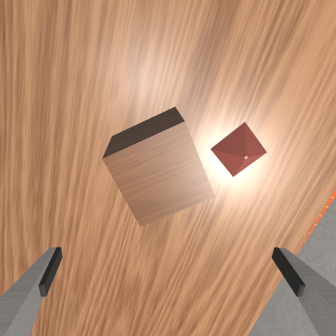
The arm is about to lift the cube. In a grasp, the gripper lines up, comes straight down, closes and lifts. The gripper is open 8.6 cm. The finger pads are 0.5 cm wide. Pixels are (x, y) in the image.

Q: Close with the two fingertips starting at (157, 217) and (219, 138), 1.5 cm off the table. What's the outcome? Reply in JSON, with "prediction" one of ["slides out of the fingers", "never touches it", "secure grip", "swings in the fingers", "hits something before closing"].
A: {"prediction": "slides out of the fingers"}
